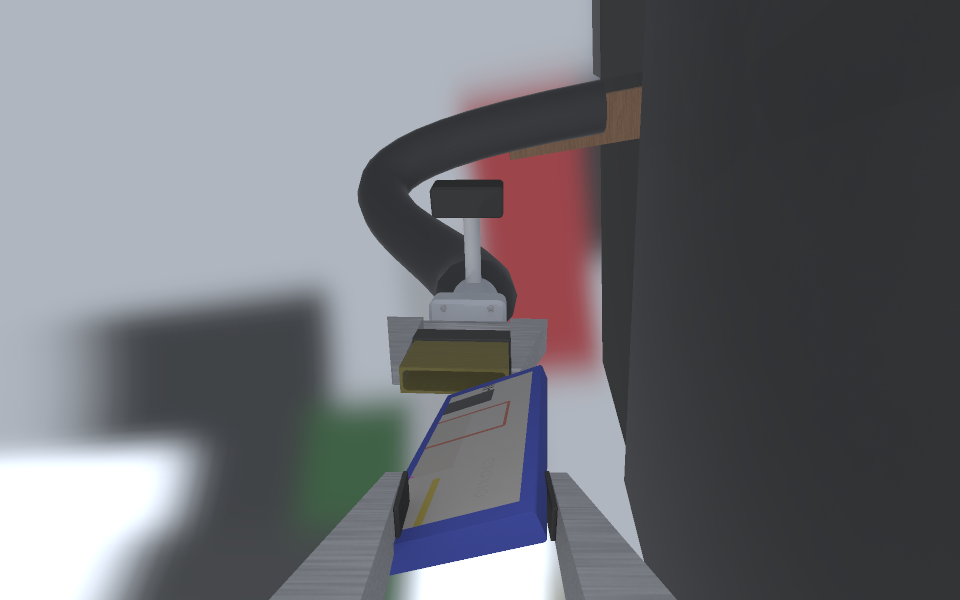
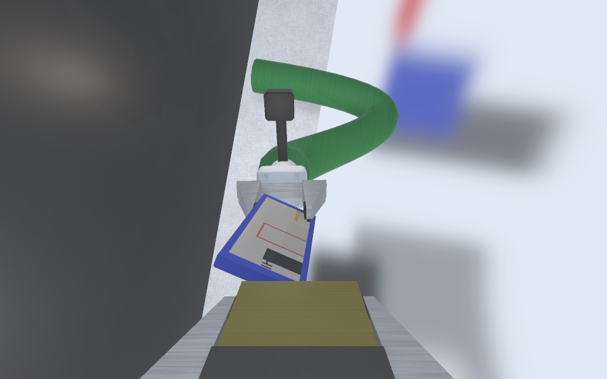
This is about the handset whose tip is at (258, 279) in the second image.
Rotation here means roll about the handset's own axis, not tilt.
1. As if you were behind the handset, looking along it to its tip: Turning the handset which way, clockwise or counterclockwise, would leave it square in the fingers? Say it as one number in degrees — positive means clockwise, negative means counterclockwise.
23
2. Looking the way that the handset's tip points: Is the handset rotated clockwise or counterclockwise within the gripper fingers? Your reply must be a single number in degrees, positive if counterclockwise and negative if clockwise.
23
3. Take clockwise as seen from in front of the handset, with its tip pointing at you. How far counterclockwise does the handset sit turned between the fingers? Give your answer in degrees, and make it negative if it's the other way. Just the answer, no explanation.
-23
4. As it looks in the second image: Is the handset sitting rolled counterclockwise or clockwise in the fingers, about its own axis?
clockwise
